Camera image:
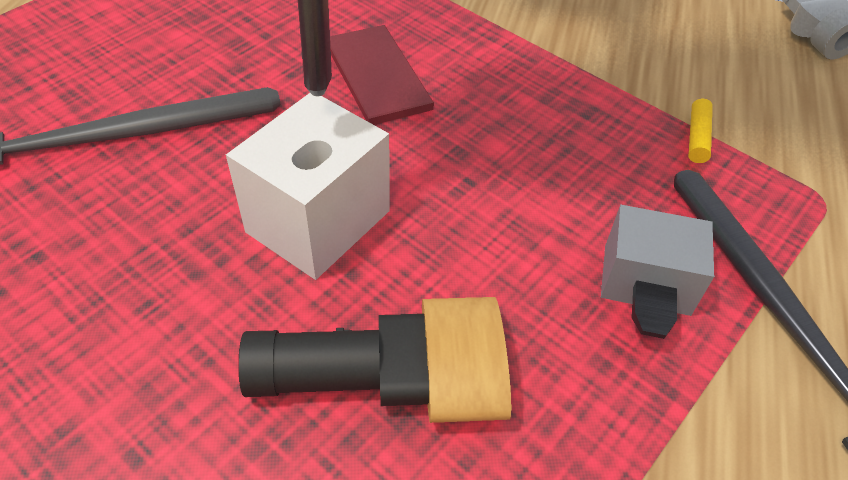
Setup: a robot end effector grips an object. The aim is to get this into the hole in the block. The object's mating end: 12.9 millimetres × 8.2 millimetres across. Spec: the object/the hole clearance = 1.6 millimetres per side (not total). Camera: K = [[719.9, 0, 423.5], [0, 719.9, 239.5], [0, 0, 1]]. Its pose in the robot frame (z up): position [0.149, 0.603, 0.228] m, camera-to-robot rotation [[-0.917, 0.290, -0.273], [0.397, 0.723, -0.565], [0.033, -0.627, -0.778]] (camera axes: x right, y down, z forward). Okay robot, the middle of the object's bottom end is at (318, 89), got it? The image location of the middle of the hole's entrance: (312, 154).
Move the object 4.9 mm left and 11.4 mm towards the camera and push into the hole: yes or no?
No. Swing the object's upper end 4.1 degrees towards the camera, pivoting on its leading end. Roll it 27.9 degrees clockwise, as seen from its upper end. Then make that move, and push it straight in.
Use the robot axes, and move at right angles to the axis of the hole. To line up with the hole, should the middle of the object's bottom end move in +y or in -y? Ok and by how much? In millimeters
9.9 mm +y
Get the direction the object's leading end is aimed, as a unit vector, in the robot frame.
[0.05, 0.06, -1.00]
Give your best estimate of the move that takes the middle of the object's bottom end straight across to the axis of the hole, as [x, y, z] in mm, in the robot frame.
[7.4, 9.9, 0.0]
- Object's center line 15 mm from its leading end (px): (316, 52)
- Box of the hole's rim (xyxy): [291, 140, 332, 169]
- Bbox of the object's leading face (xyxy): [310, 83, 326, 96]
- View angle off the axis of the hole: 45.9 degrees
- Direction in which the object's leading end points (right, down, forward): [-0.05, 0.68, 0.73]
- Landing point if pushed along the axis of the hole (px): (323, 132)
